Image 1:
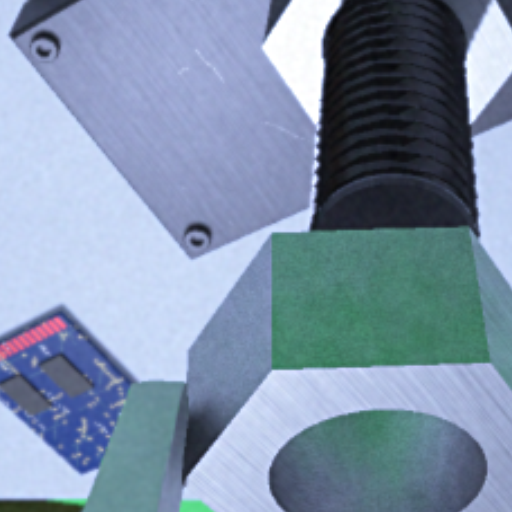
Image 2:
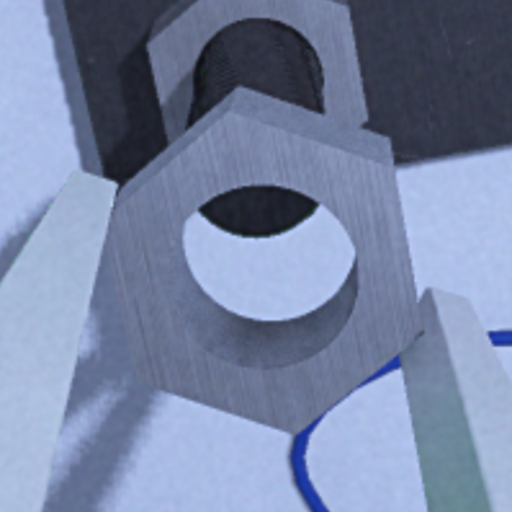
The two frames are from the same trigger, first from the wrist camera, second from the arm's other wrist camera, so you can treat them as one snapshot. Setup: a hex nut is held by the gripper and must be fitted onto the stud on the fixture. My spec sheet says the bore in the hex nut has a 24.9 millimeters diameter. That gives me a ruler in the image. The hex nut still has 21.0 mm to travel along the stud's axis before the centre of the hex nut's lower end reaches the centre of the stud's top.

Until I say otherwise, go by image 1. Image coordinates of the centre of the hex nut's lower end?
(368, 342)
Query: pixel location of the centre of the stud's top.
(393, 248)
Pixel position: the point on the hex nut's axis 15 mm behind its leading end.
(375, 439)
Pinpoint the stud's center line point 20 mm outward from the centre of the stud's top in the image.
(393, 350)
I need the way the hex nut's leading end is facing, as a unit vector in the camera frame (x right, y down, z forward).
[-0.03, -0.76, 0.65]
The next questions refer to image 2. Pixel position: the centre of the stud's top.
(255, 170)
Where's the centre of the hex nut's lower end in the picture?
(269, 237)
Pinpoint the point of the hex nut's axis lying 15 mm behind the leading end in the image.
(264, 266)
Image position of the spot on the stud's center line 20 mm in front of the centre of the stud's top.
(254, 215)
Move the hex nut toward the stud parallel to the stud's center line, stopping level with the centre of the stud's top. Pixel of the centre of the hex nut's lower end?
(270, 189)
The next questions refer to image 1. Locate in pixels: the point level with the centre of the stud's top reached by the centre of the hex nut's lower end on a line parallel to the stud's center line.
(371, 235)
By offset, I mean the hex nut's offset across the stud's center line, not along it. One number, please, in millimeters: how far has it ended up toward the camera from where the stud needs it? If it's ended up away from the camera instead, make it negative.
+2.2 mm
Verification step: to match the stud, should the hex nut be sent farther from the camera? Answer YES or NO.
YES
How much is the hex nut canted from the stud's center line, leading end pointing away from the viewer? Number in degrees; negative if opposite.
-5
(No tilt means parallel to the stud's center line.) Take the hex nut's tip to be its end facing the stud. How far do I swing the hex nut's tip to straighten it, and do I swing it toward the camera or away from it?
5°, away from the camera
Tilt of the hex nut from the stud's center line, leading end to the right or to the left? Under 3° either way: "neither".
Left
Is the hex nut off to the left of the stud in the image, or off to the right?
It's off to the left.
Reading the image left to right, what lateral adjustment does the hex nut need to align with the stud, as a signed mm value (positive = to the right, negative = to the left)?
+3.1 mm
